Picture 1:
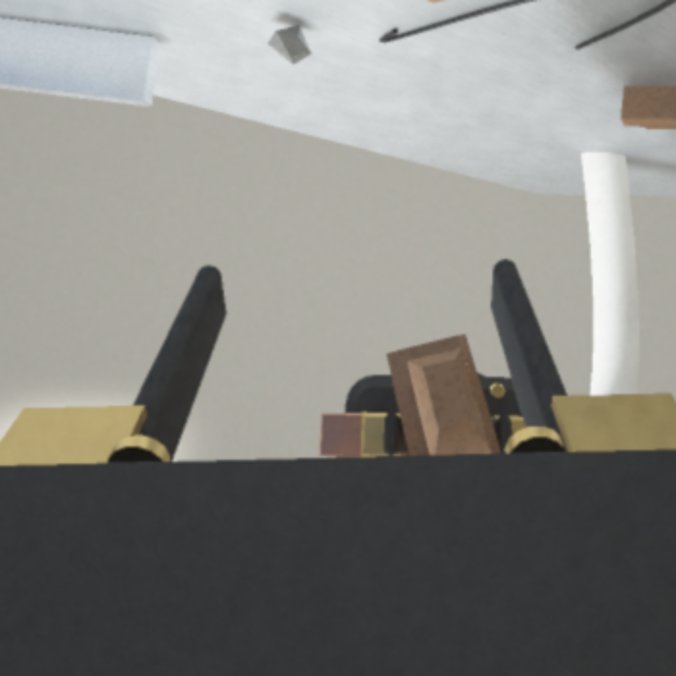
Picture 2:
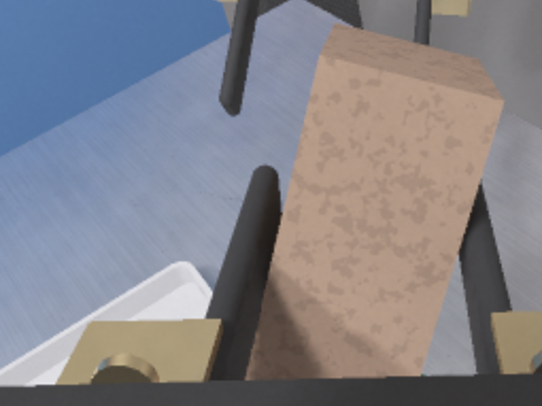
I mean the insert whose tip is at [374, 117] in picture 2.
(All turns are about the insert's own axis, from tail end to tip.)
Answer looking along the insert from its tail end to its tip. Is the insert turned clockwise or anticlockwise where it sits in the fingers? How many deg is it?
15 degrees clockwise
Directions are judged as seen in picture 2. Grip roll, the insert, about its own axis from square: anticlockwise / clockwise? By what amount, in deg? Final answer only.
15 degrees clockwise
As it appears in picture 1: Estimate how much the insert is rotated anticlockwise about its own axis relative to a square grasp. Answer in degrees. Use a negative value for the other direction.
15
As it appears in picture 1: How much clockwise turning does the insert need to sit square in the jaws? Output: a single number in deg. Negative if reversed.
15
